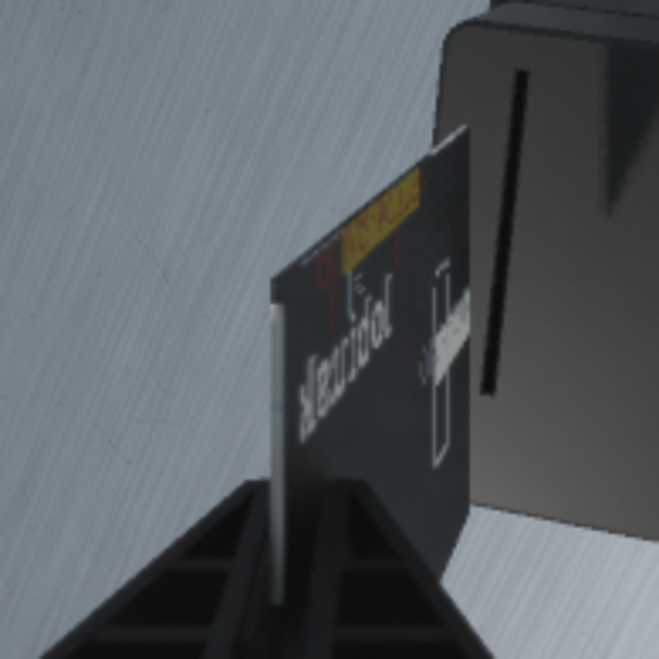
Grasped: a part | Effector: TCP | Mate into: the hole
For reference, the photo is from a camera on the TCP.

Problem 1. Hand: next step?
Twist the part 6 deg clockwise, as seen from its back end. Move the part 0.1 cm left and 0.3 cm up in the image. Then push it straight in.

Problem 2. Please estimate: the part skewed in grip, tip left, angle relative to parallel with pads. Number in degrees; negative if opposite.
-13

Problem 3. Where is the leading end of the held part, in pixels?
(467, 317)

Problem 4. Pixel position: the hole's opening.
(504, 232)

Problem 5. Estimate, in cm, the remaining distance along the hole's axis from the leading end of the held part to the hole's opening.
4.2 cm

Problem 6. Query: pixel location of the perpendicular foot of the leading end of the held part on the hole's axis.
(458, 299)
